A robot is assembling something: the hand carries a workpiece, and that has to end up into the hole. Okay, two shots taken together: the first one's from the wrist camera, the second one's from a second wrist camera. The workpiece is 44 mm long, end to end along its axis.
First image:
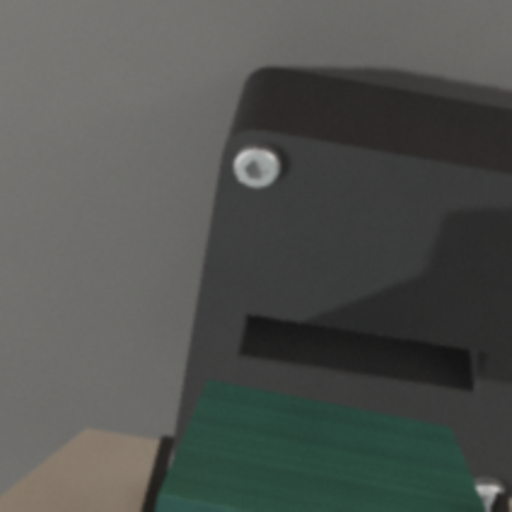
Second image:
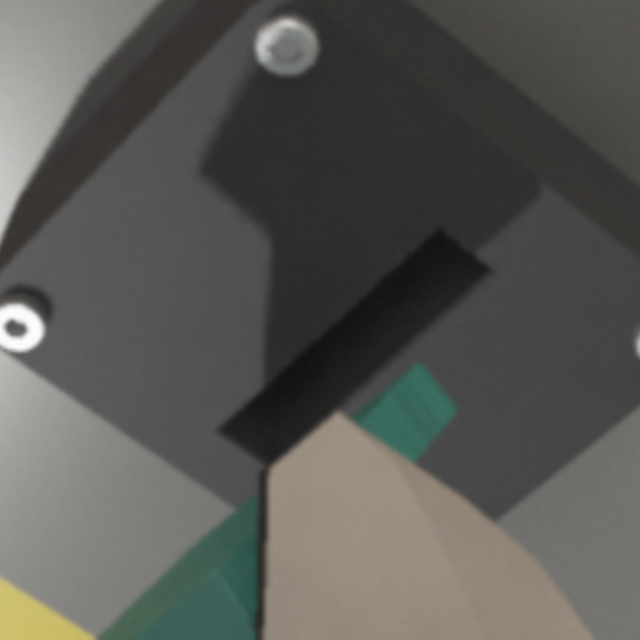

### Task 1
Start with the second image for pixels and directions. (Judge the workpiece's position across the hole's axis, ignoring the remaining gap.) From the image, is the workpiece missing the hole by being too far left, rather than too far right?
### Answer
Yes
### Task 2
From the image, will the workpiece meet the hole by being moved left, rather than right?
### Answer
No
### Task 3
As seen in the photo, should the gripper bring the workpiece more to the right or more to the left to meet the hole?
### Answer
It should bring it more to the right.
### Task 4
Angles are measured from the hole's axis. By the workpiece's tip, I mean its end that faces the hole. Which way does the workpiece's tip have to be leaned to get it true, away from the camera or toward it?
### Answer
Toward
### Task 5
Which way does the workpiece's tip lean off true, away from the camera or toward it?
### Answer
Away
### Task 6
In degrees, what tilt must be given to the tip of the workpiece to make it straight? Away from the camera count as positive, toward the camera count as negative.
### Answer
-20°
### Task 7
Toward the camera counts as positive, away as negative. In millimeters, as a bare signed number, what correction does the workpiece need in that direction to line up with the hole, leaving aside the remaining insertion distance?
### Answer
4.1
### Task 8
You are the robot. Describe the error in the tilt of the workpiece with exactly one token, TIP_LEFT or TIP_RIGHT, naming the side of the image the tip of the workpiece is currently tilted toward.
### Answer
TIP_RIGHT
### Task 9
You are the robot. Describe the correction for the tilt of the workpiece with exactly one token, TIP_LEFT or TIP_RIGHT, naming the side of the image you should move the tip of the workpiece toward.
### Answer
TIP_LEFT
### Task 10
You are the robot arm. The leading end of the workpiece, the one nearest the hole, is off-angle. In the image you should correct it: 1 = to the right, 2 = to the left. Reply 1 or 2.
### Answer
2
